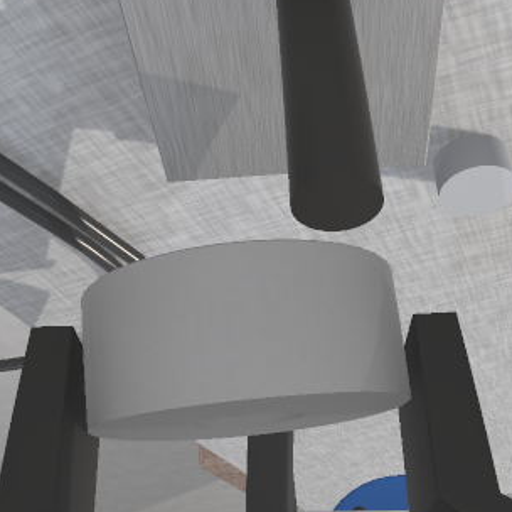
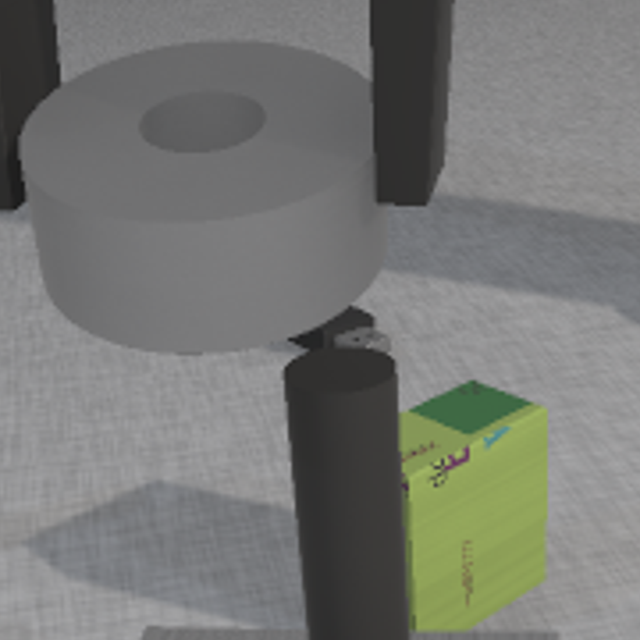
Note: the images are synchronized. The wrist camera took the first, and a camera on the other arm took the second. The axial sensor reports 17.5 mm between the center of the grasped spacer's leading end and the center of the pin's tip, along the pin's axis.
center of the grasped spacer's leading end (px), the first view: (236, 293)
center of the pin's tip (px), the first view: (337, 204)
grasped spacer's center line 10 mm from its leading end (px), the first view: (243, 357)
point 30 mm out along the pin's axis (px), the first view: (353, 367)
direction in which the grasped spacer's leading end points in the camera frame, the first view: [-0.10, -0.94, 0.33]
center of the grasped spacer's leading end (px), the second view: (213, 246)
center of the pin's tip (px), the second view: (340, 368)
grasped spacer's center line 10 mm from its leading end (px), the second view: (207, 184)
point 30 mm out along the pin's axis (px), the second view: (327, 159)
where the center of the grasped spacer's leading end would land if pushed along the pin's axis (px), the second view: (224, 362)
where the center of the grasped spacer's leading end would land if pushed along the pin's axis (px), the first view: (235, 202)

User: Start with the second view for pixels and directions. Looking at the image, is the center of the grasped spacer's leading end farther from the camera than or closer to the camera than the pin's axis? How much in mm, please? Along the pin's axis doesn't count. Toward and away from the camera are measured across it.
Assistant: 5.6 mm farther

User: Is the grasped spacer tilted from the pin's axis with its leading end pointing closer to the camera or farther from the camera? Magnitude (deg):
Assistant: 16 deg farther

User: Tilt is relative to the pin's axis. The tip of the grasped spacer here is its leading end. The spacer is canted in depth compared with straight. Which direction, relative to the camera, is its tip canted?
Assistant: Away from the camera

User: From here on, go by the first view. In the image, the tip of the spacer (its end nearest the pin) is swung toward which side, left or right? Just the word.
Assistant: left

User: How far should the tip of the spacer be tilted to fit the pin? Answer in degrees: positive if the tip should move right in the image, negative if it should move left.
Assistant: +4°
